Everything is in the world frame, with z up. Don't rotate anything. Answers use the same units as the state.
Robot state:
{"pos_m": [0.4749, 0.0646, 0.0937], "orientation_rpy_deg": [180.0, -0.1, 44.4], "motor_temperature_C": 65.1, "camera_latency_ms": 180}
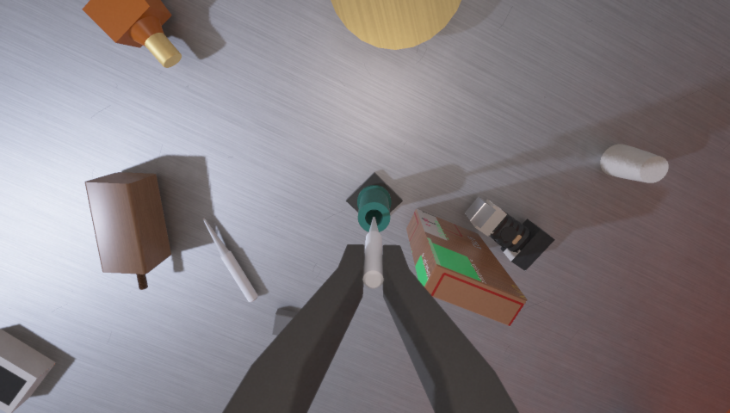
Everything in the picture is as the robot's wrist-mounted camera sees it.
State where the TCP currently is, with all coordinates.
[0.4749, 0.0646, 0.0937]
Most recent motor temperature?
65.1 C
